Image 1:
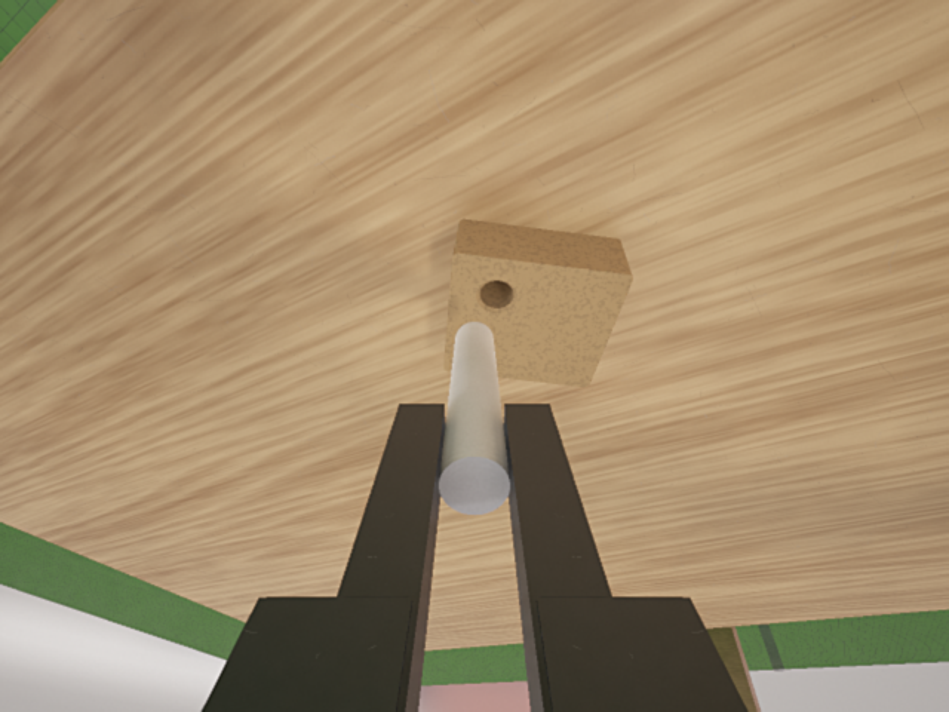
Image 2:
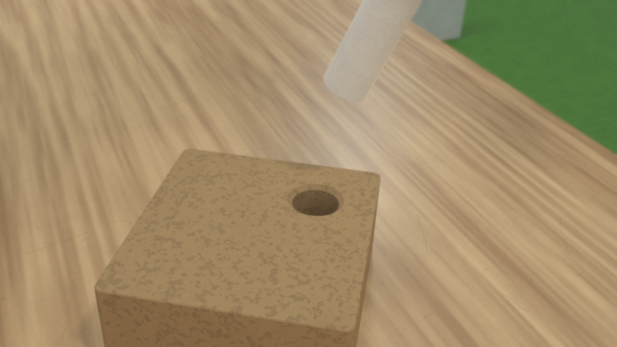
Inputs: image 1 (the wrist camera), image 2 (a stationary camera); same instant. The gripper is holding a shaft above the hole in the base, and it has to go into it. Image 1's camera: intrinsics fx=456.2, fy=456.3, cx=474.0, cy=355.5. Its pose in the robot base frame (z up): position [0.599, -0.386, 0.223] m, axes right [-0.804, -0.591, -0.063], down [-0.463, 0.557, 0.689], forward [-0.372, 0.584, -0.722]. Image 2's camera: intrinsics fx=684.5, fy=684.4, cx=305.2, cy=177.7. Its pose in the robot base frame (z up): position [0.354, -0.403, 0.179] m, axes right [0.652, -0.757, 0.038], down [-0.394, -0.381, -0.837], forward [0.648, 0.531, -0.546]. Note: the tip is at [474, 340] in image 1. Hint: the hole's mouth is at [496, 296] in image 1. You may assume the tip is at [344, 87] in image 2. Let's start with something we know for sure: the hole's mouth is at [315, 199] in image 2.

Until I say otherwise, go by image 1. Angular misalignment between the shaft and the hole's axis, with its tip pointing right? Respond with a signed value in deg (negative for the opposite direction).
-3
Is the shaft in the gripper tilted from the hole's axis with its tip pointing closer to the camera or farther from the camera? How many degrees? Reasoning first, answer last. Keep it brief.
If it were straight, the shaft would be seen about 42° from end-on
It's seen about 20° from end-on
Its back end leans 42 - 20 = 22° closer to the camera, so its tip points farther from the camera
So: Farther, 22°
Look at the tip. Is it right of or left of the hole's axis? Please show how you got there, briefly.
Tip at [474, 340], hole at [496, 296]
Gap along the axis ≈ 42.1 mm
Pushed straight in, it lands at [479, 283]
Its miss has a component of 17.7 px left
Scale that way ≈ 1.99 px/mm
Offset = 17.7 / 1.99 = 8.9 mm
So: Left
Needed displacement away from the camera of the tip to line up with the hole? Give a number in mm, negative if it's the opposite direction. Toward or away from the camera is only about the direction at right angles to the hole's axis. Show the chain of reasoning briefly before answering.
Image 1: tip at [474, 340], hole at [496, 296]
Image 2: tip at [344, 87], hole at [315, 199]
Let g be the gap along the axis, d the offset away from image 1's camera, and s the offset to the right in image 1
s ≈ -8.9 mm
In image 1 it looks 18.8 mm out along the axis: 0.59 g + 0.81 d + 0.03 s = 18.8
In image 2 it looks 39.3 mm out along the axis: 0.82 g + 0.04 d - 0.57 s = 39.3
Solving: g = 42.1 mm, d = -7.1 mm
So: +7.1
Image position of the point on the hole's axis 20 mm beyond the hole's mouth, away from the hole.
[495, 321]
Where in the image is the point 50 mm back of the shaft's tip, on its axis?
[474, 392]
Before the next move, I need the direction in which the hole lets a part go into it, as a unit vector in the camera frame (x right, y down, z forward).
[0.06, -0.69, 0.72]
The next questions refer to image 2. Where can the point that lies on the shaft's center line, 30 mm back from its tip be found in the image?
[385, 13]
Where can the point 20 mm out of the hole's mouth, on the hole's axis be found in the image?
[318, 152]
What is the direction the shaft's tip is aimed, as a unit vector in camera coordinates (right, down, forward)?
[-0.40, 0.72, 0.57]
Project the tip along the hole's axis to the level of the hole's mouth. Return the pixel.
[337, 187]
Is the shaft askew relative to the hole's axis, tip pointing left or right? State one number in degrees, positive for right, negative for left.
-22
